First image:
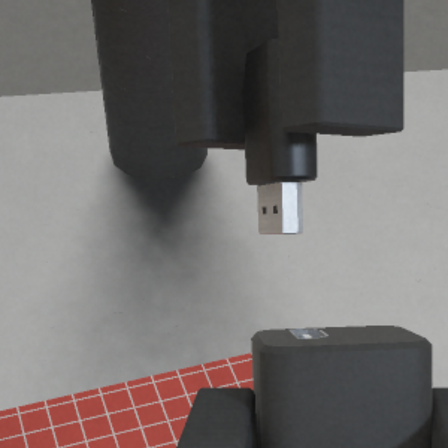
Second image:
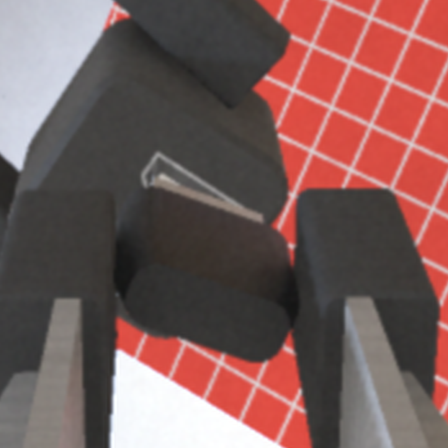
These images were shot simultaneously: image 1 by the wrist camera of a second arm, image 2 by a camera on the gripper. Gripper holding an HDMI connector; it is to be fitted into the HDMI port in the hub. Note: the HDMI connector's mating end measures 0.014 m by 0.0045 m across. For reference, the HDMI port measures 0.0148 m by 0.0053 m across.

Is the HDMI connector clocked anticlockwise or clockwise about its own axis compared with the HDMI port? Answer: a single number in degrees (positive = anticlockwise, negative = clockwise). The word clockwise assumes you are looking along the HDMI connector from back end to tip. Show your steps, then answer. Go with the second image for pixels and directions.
Across its tip, its midline runs from (147, 192) to (255, 230)
Matched to the HDMI port, that would run from (153, 180) to (248, 241)
So it's rolled about 14° anticlockwise
Answer: +14
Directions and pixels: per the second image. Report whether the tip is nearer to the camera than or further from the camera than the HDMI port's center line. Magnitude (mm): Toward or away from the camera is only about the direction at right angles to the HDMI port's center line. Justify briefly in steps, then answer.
The second image: tip at (201, 211), HDMI port at (193, 201)
The first image: tip at (282, 234), HDMI port at (308, 333)
Let g be the gap along the axis, d the offset away from the second image's camera, and s the offset to the right in the second image
s ≈ 1.0 mm
In the second image it looks 1.3 mm out along the axis: 0.33 g + 0.94 d - 0.01 s = 1.3
In the first image it looks 18.0 mm out along the axis: 0.99 g + 0.08 d + 0.08 s = 18.0
Solving: g = 18.5 mm, d = -5.1 mm
Answer: 5.1 mm nearer
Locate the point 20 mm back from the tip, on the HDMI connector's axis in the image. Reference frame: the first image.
(278, 118)
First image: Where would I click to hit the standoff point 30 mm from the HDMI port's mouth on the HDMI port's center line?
(304, 168)
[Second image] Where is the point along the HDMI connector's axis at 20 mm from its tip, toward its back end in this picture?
(205, 272)
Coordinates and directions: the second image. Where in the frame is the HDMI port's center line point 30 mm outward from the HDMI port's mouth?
(197, 287)
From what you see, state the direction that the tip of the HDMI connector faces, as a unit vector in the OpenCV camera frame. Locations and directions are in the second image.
[0.01, -0.40, 0.92]
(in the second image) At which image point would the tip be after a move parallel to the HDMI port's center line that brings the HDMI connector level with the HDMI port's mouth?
(198, 164)
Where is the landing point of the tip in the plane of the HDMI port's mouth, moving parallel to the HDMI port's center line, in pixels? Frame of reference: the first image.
(285, 335)
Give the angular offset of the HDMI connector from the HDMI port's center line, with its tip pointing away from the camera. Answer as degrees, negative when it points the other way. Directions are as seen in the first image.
0
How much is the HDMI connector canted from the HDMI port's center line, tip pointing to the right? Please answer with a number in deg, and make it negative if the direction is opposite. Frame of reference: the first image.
0
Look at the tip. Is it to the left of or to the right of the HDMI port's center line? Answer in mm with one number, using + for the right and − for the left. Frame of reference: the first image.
-4.4
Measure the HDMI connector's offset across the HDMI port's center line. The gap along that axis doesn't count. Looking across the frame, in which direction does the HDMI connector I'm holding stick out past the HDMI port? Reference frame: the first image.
To the left.
